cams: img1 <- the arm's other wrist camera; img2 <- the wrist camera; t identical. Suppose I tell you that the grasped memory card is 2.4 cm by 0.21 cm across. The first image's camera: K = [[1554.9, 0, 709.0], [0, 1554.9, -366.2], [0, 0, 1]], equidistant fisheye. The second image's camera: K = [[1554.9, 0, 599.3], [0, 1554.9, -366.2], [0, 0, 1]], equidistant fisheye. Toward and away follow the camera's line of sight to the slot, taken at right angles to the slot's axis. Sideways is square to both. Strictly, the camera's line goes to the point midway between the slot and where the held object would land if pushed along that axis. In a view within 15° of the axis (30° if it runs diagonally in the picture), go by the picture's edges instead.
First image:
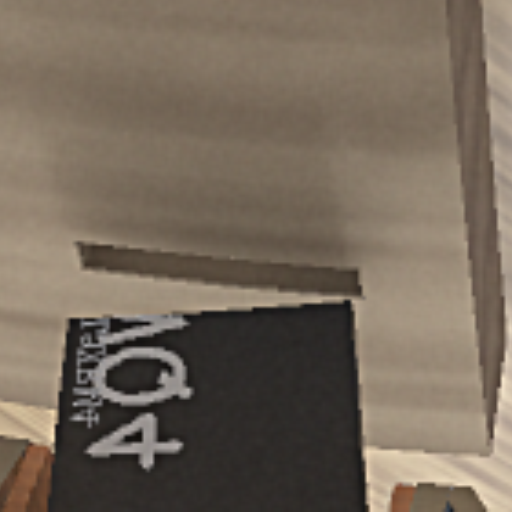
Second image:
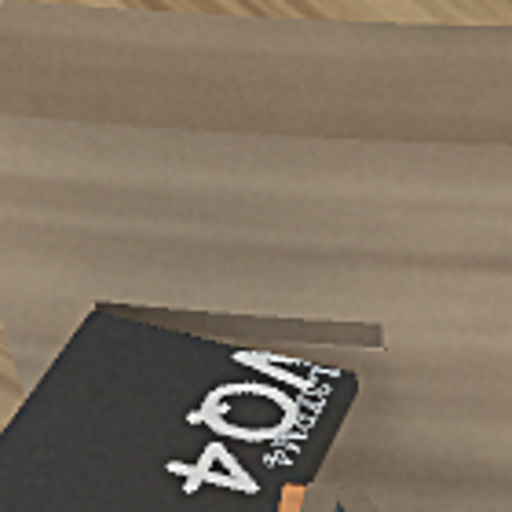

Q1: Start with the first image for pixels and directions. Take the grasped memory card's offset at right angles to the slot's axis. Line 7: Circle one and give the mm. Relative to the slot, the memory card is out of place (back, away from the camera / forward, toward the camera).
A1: Back, away from the camera, 1.3 mm

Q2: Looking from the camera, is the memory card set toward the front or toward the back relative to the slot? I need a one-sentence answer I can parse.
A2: It is set toward the back.

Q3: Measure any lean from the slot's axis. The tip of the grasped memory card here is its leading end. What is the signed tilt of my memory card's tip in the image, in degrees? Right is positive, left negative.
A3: -12°

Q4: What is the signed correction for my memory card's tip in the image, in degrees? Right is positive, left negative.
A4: 12°

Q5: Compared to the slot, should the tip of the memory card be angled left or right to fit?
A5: Right.

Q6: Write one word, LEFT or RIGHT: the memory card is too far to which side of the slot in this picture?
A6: RIGHT

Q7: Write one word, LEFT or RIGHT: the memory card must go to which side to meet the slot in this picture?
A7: LEFT
